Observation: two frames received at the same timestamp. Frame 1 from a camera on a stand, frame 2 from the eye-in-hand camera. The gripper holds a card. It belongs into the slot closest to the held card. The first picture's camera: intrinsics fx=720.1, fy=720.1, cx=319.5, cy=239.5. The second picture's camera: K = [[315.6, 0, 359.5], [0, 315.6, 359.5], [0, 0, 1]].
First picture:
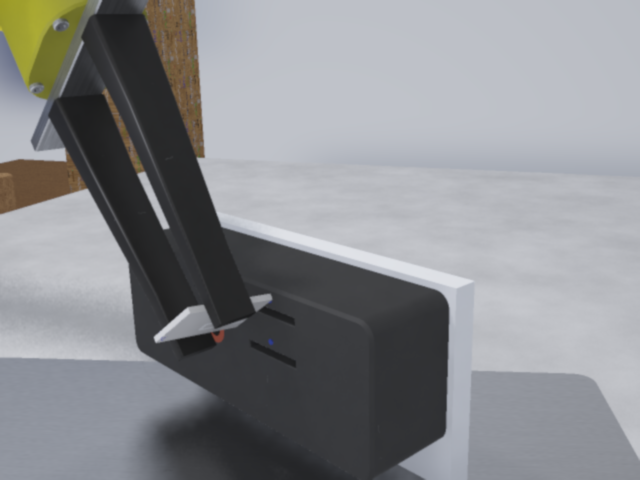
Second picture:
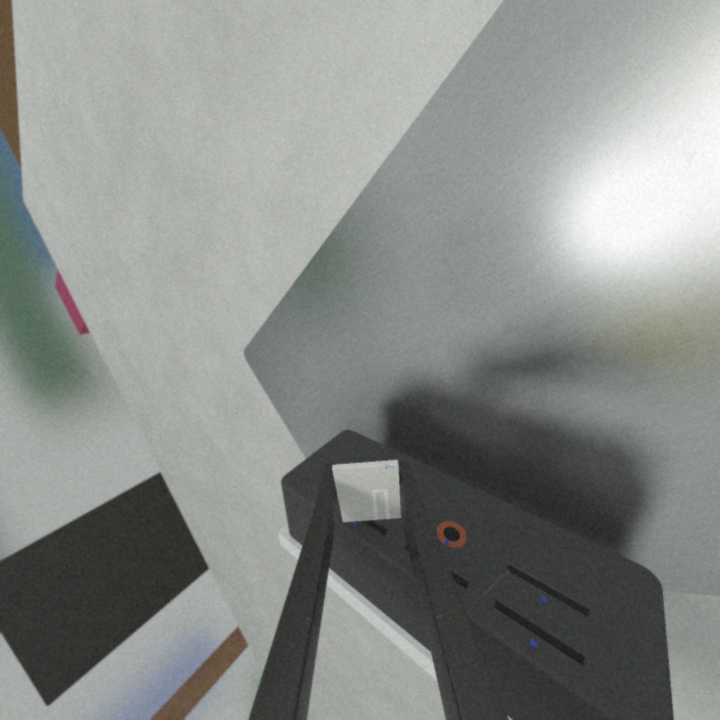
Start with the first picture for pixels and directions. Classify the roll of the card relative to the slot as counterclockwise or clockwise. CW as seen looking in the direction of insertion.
Counterclockwise
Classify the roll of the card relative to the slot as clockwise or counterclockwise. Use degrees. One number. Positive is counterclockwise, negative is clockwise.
38
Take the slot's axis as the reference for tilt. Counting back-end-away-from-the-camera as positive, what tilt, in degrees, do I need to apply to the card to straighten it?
3 degrees
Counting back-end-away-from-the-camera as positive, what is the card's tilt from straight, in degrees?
-3 degrees
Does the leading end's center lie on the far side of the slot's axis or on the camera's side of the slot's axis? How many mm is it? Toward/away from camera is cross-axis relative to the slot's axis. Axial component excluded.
Far side, 4.6 mm
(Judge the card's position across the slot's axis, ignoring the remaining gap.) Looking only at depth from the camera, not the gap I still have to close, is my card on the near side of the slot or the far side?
It's on the far side.
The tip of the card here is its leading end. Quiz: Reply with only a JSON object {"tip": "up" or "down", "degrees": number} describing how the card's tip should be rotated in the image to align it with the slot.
{"tip": "up", "degrees": 6}
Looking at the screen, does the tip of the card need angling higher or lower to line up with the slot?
Higher
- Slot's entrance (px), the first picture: (270, 312)
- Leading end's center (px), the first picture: (253, 310)
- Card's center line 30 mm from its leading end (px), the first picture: (176, 324)
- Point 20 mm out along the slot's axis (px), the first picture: (221, 329)
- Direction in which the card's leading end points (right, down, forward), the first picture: [0.73, -0.08, 0.68]
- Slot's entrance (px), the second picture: (362, 516)
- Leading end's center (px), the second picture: (371, 517)
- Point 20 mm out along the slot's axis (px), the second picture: (361, 481)
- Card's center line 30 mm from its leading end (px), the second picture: (365, 468)
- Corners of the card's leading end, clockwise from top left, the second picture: (343, 517), (400, 513), (400, 518), (343, 522)
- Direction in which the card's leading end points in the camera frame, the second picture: [0.10, 0.86, 0.50]
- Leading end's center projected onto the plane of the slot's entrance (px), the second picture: (371, 523)
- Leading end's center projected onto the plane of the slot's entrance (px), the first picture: (260, 308)
